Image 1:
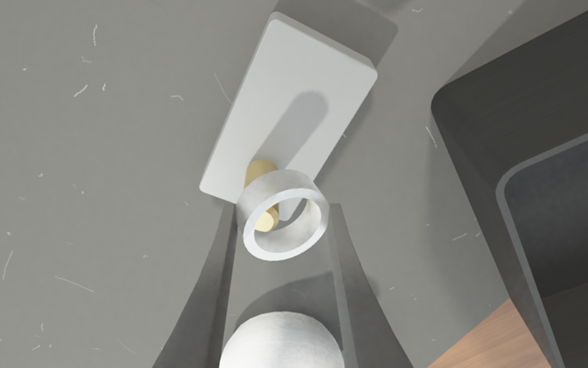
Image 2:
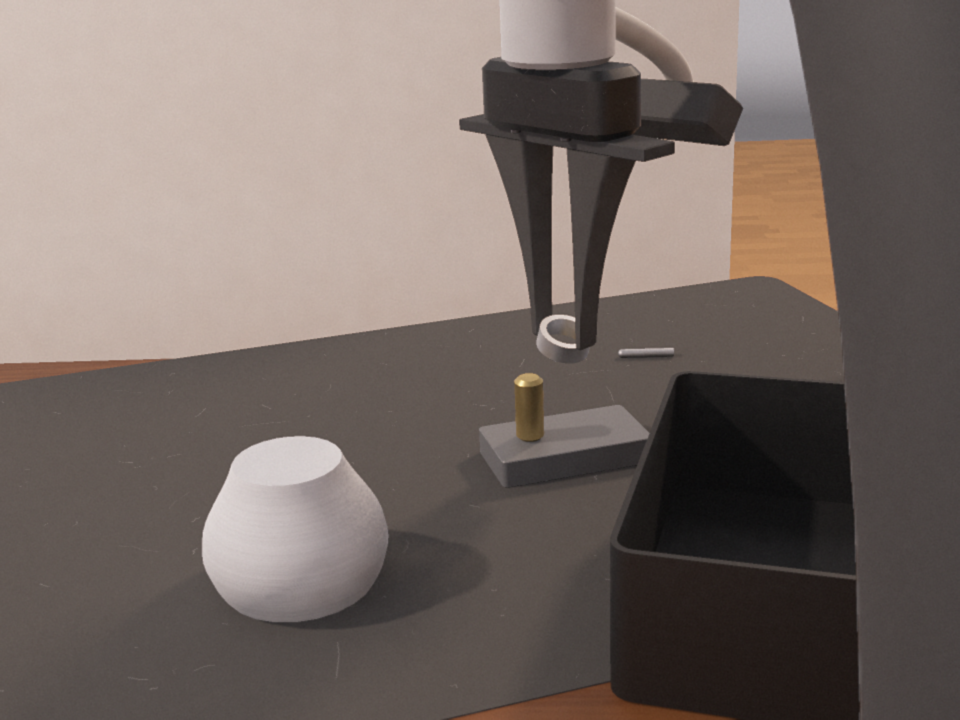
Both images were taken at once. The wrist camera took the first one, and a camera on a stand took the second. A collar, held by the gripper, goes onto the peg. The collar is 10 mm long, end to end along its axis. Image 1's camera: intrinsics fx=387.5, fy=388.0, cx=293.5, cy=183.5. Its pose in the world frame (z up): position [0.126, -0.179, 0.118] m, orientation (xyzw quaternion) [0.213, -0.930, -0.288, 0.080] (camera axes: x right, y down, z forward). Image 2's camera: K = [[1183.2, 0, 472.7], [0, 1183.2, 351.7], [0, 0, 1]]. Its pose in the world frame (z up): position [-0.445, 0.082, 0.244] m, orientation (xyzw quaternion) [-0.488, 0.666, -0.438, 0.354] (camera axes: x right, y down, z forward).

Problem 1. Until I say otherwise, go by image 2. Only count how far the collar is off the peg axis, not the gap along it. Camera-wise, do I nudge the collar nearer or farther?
nearer

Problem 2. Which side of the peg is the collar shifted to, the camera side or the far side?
The far side, 8 mm.

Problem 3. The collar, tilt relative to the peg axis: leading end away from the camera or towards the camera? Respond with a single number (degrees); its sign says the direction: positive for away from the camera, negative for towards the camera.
16

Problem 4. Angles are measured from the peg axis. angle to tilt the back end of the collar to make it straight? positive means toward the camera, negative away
-16°

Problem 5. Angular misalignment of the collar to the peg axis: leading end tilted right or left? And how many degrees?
Left, 13°

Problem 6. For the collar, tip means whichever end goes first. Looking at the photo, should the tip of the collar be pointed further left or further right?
It should be pointed further right.
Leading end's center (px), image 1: (276, 205)
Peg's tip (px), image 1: (258, 221)
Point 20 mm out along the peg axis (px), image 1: (255, 261)
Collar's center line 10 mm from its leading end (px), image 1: (287, 225)
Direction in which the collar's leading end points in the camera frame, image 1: [-0.37, -0.56, 0.74]
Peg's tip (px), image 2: (528, 377)
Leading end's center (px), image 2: (562, 347)
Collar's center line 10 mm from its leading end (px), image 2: (566, 331)
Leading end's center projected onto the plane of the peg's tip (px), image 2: (562, 371)
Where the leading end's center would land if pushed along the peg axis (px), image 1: (277, 181)

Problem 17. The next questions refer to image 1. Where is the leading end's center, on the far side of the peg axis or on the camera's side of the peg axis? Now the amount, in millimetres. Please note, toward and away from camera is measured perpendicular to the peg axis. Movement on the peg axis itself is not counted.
Camera's side, 19 mm

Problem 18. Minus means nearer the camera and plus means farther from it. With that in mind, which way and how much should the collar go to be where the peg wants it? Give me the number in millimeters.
+19 mm
